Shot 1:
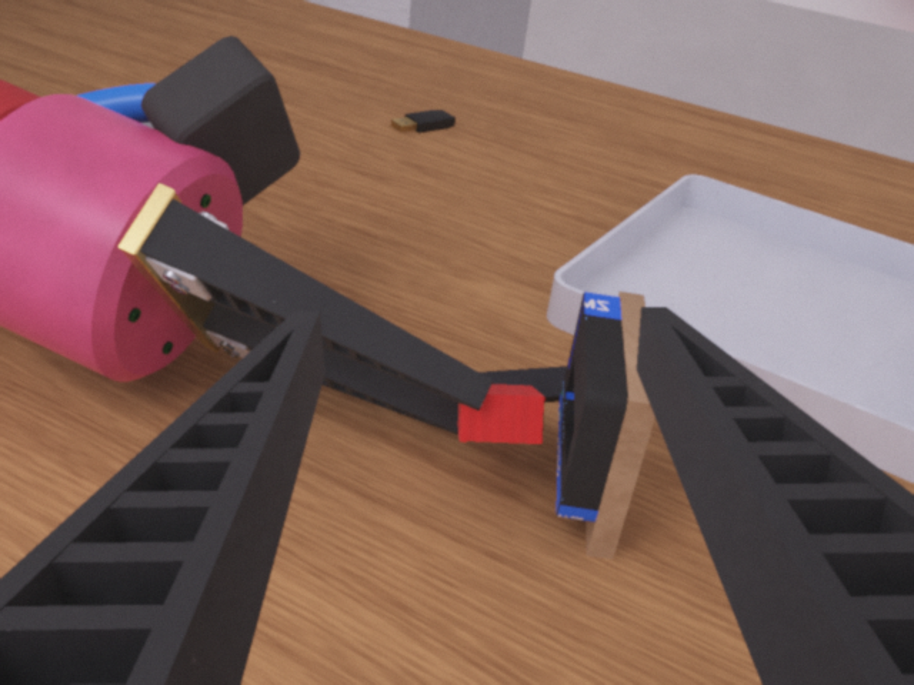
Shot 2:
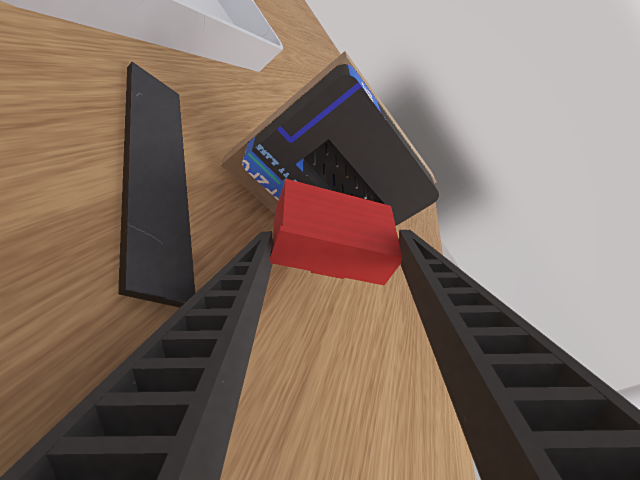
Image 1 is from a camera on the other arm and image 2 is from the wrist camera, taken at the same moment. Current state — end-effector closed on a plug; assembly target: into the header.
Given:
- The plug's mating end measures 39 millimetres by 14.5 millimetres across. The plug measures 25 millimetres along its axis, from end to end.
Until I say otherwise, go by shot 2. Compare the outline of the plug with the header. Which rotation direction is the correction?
Clockwise
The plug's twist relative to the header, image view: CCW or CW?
CCW
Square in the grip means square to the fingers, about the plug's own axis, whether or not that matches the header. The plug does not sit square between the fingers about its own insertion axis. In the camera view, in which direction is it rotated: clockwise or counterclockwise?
Clockwise
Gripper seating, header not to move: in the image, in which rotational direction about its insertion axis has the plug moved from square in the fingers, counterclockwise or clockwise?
Clockwise
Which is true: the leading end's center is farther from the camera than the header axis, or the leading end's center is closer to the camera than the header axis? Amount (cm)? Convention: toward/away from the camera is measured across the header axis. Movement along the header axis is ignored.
Farther, 0.10 cm
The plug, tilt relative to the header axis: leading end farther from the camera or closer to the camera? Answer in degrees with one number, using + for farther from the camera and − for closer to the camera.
-7
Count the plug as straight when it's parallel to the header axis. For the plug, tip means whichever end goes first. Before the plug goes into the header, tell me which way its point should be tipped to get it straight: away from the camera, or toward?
Away
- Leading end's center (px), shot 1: x=537, y=413
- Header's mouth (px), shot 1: x=569, y=409
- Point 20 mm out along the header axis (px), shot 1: x=508, y=400
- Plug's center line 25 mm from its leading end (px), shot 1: x=460, y=409
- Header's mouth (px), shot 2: x=345, y=189
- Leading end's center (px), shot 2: x=333, y=207
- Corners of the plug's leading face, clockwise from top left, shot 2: x=285, y=178, x=390, y=205, x=373, y=232, x=275, y=209
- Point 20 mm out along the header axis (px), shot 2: x=349, y=220
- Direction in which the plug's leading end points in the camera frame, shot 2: [-0.03, -0.73, 0.68]
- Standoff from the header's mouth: 0.99 cm
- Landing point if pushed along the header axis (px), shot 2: x=332, y=192
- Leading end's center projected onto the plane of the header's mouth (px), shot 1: x=567, y=417
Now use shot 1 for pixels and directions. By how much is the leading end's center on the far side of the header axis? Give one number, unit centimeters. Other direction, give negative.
+0.47
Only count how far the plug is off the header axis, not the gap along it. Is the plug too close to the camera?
No.
